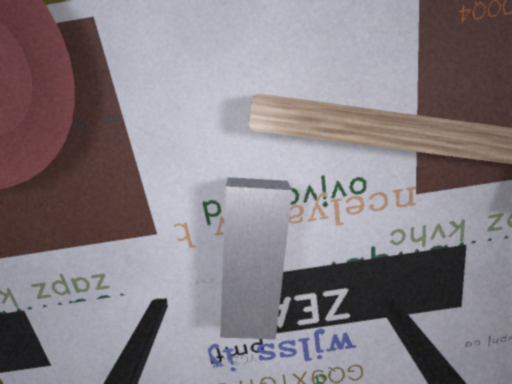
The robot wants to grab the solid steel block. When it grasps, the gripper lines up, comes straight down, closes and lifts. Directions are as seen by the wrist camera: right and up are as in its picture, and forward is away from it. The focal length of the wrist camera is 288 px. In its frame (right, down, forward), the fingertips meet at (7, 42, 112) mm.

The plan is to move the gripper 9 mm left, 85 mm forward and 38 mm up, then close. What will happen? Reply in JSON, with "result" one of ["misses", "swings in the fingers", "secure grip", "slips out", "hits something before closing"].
{"result": "swings in the fingers"}

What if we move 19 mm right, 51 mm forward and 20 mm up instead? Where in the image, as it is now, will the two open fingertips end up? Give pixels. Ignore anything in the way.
(229, 230) and (374, 230)

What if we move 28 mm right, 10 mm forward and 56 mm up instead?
(242, 158) and (435, 159)
